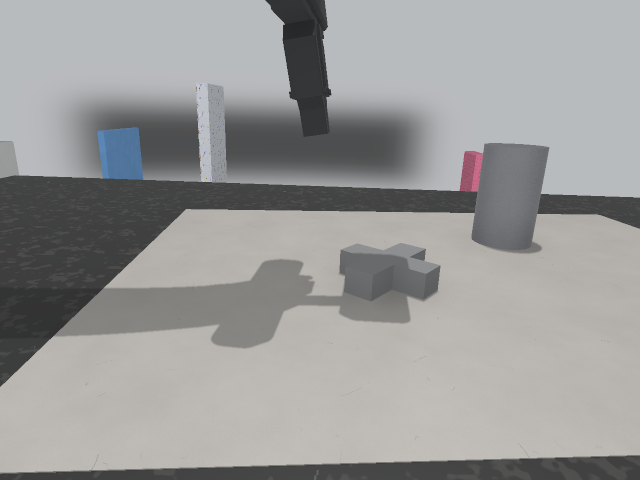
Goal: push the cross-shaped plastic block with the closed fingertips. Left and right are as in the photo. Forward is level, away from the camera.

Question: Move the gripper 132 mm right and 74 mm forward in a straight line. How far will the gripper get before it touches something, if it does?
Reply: All the way
